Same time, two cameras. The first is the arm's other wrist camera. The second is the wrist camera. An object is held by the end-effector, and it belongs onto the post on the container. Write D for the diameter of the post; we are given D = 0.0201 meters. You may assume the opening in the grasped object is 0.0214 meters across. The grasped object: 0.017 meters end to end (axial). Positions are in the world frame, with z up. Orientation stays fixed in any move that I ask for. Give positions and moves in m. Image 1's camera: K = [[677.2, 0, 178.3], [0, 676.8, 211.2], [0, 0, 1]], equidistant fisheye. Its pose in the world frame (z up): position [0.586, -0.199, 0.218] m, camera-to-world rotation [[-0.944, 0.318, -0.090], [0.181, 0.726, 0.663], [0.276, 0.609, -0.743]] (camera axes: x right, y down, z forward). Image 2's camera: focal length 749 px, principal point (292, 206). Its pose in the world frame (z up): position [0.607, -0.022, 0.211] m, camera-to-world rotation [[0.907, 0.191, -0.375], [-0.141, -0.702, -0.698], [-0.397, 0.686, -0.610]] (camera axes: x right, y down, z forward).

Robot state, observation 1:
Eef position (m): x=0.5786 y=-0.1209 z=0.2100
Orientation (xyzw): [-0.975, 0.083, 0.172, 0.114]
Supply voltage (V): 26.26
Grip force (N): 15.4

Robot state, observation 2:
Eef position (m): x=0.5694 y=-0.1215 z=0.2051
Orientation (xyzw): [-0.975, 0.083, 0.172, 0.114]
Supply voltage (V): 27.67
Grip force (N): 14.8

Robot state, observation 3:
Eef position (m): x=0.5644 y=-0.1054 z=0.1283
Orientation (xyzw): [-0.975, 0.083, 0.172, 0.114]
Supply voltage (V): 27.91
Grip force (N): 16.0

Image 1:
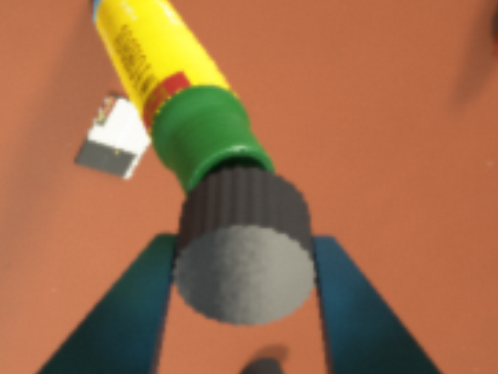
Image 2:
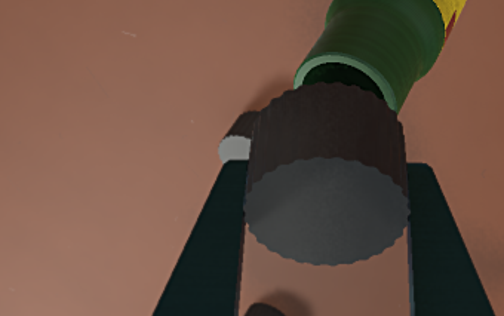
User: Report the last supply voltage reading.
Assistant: 27.91 V
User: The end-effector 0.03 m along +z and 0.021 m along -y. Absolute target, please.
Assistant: x=0.5644 y=-0.1264 z=0.1583
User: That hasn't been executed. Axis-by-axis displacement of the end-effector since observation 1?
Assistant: x=-0.0142 y=0.0155 z=-0.0817
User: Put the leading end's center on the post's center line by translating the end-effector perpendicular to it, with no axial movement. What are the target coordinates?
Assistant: x=0.5631 y=-0.1051 z=0.1283
